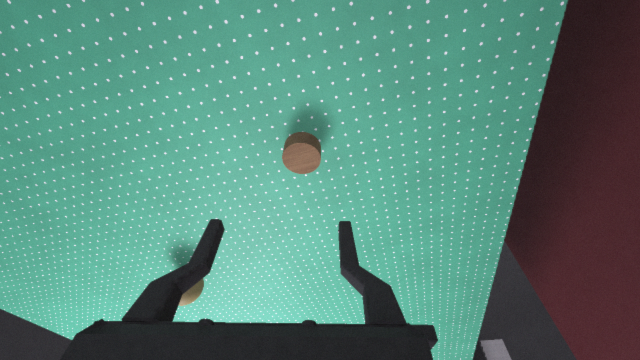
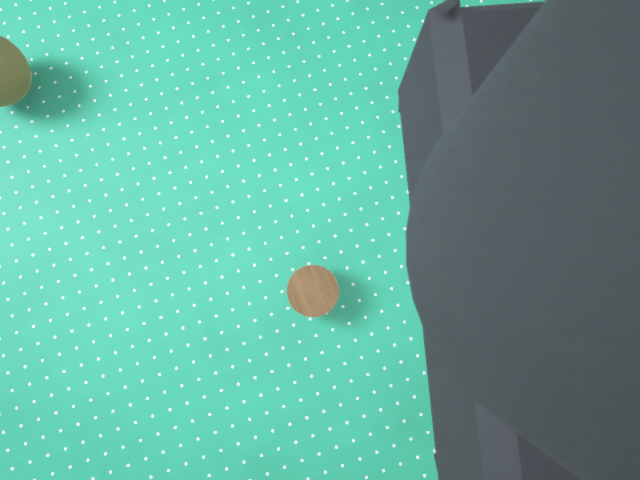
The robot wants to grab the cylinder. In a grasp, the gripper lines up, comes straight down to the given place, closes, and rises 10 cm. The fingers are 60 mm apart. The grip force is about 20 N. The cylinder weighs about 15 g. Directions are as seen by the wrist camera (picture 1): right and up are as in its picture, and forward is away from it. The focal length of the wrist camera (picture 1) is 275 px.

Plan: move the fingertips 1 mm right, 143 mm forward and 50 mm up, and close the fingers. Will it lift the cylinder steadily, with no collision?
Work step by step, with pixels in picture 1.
Open fingertips: (273, 154) and (330, 155)
Their height above the table: 11 mm
Way in: clear.
The fingers overlap it by 10 mm from their tips.
Width at the pads: 38 mm
Once gripped, the pads press on it head-on.
Weight: about 15 g
Center of mass: (302, 153), 2 mm horizontally from the middle of where it's gripped
The pads can hold that.
Answer: Yes

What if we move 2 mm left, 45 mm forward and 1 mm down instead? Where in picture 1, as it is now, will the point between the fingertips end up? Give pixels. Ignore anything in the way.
(286, 216)

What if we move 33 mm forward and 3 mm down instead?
(288, 221)

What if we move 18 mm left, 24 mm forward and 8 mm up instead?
(257, 206)

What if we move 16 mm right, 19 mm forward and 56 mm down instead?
(313, 315)

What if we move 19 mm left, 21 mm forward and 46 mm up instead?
(253, 143)

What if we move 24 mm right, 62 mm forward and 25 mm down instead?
(325, 245)

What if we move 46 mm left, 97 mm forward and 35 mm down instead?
(244, 247)

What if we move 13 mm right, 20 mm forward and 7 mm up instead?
(307, 208)
